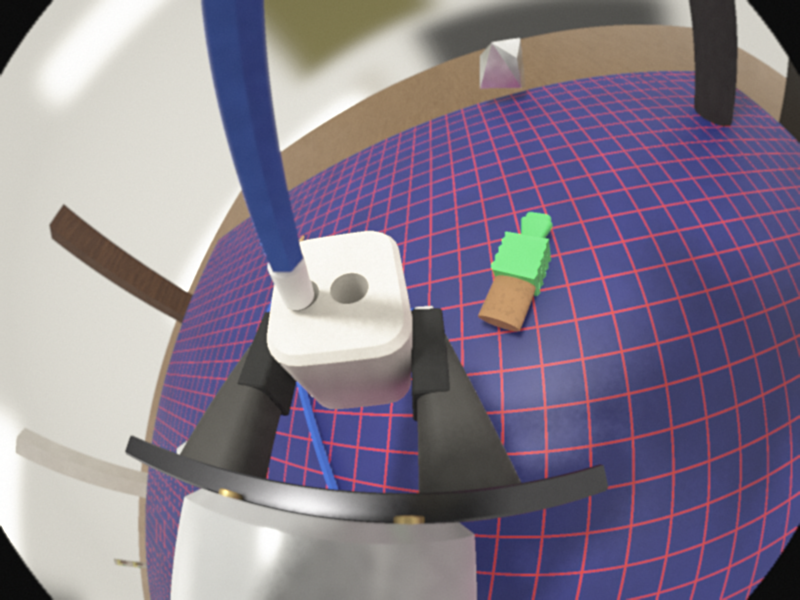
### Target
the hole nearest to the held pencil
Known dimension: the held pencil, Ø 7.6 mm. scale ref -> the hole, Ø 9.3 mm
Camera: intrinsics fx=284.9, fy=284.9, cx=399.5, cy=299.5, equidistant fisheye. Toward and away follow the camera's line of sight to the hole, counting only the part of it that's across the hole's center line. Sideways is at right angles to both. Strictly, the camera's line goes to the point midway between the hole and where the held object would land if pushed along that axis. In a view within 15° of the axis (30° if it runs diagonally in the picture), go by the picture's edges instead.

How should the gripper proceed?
Swing the held pencil's tail end 4° left and 7° farther from the camera, pivoting on its leading end. Shift the held pencil 0.8 mm right and 1.8 mm farther from the camera. Then guide it straight in.
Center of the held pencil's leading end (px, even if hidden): (298, 298)
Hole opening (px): (300, 294)
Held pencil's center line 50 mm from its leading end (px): (237, 62)
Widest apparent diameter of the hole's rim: 39 px
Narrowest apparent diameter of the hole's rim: 29 px
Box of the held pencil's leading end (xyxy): [287, 288, 310, 308]
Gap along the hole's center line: 1.1 mm
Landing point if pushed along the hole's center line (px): (300, 300)
